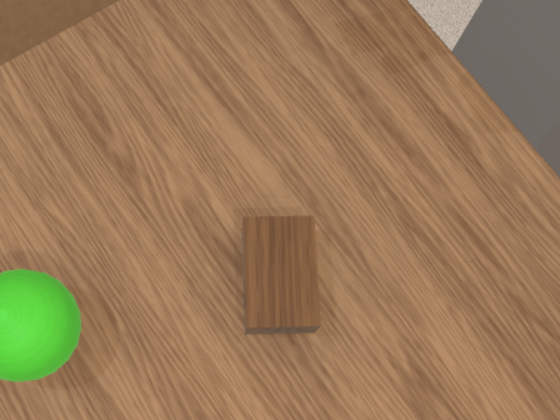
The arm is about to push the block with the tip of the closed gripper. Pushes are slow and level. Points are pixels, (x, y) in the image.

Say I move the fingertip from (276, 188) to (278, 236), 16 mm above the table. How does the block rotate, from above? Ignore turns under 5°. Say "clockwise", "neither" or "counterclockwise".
neither

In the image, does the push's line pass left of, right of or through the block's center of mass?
Through it

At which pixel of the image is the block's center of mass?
(279, 275)
